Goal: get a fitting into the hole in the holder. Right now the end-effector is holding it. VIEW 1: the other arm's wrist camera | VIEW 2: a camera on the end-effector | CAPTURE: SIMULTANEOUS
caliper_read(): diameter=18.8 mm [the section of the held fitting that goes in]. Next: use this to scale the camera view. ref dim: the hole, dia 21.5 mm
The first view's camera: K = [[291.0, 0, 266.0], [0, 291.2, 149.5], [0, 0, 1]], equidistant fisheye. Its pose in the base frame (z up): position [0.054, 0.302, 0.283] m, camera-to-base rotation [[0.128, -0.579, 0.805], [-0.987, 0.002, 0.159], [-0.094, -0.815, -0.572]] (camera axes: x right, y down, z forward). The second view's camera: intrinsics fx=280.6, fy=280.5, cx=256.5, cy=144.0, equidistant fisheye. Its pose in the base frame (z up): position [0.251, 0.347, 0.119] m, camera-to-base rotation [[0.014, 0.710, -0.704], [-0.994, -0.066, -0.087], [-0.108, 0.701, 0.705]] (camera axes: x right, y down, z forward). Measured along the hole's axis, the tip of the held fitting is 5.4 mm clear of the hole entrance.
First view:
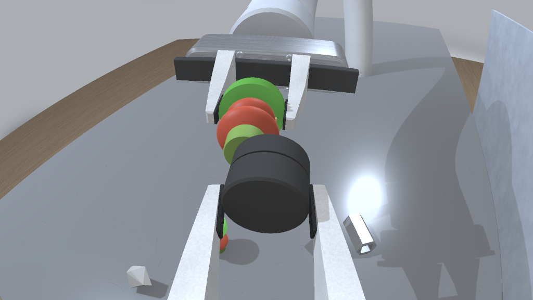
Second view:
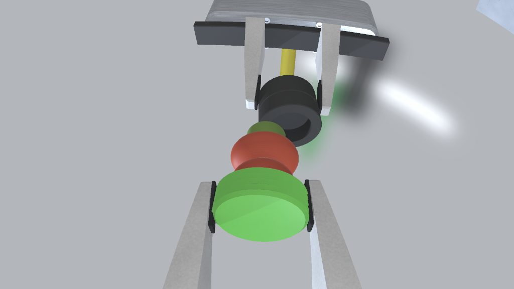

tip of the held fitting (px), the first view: (244, 154)
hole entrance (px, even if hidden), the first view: (271, 164)
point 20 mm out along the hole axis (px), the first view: (275, 135)
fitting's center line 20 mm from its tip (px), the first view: (248, 130)
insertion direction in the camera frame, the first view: [-0.12, 0.64, -0.76]
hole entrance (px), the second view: (290, 128)
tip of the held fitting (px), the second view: (266, 135)
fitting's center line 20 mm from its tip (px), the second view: (264, 166)
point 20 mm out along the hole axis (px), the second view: (294, 160)
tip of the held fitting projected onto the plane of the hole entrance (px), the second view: (266, 127)
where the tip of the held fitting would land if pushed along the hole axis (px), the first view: (242, 162)

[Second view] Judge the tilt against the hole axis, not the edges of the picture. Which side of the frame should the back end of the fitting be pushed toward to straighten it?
Right

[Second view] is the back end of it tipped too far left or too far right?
left

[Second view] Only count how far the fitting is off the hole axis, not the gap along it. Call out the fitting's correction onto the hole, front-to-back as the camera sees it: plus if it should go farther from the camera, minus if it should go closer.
+1.9 mm

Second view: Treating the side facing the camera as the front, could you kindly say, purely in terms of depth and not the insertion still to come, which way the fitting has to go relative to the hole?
Toward the back

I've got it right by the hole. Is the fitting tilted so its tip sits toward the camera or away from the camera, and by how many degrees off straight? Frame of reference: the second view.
Tip away from the camera, 7°

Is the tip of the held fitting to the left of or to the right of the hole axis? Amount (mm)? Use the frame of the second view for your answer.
12.2 mm left

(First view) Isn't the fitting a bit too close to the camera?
No
